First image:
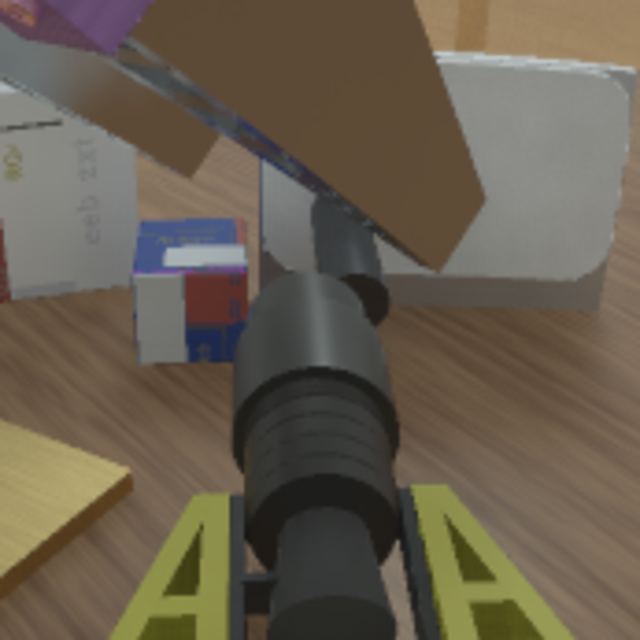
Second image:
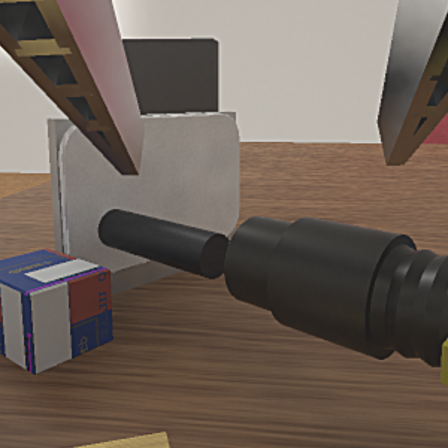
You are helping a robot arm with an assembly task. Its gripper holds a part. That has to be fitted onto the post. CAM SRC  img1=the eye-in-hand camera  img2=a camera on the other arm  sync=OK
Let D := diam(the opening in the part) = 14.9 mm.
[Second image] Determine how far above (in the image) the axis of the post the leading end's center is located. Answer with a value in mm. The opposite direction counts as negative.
2.0

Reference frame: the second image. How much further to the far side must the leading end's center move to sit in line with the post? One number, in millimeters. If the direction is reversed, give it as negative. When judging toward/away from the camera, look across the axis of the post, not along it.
13.1

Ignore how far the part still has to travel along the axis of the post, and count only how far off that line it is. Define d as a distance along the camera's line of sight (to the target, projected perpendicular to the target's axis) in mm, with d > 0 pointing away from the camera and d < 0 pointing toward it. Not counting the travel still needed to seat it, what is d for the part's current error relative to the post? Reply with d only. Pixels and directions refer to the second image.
-13.1

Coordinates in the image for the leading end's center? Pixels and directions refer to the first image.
(305, 325)

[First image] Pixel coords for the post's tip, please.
(355, 304)

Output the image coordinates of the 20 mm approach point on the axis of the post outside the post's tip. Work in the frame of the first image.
(364, 351)

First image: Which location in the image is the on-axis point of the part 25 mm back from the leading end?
(312, 397)

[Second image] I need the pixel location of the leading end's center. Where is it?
(252, 258)

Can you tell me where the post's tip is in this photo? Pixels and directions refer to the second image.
(216, 256)

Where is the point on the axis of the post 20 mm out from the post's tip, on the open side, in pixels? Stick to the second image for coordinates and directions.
(270, 271)

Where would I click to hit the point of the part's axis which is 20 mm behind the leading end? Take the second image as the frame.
(320, 276)

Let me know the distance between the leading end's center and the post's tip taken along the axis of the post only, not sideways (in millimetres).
22.8

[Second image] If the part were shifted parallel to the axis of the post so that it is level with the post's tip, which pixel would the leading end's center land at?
(188, 241)

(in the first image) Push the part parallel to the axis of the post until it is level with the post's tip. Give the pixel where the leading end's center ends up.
(300, 272)

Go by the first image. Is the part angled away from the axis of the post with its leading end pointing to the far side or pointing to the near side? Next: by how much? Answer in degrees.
0°
